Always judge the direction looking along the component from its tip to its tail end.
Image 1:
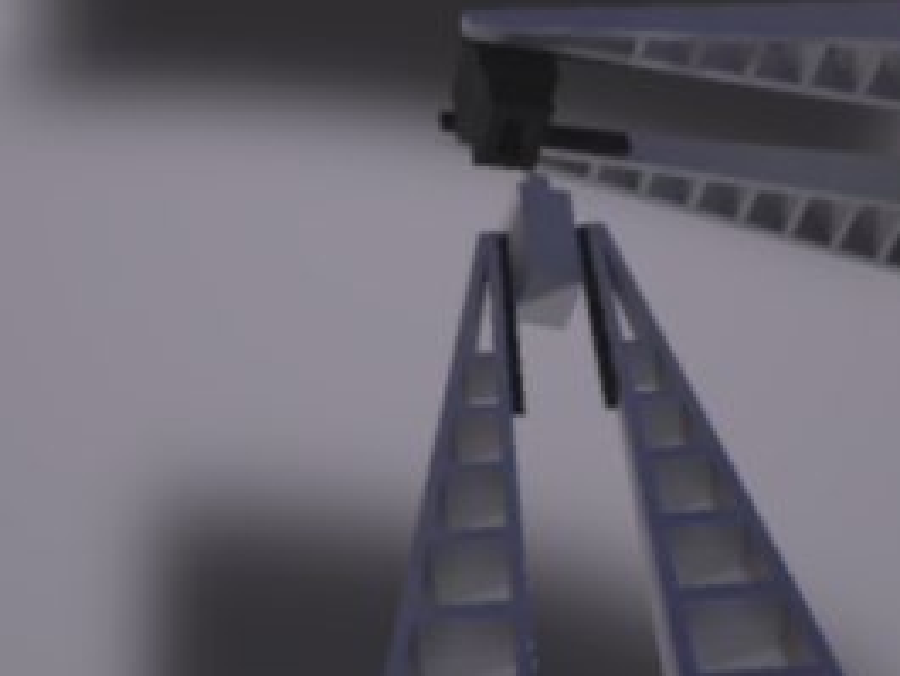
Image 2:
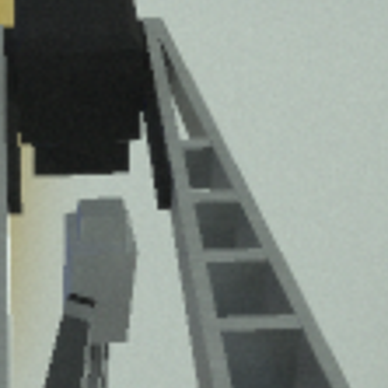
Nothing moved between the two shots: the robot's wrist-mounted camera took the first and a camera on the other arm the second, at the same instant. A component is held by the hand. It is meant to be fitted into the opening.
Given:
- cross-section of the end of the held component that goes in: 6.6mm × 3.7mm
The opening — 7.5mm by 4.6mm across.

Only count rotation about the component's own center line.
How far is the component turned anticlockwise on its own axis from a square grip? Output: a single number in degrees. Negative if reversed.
21.2
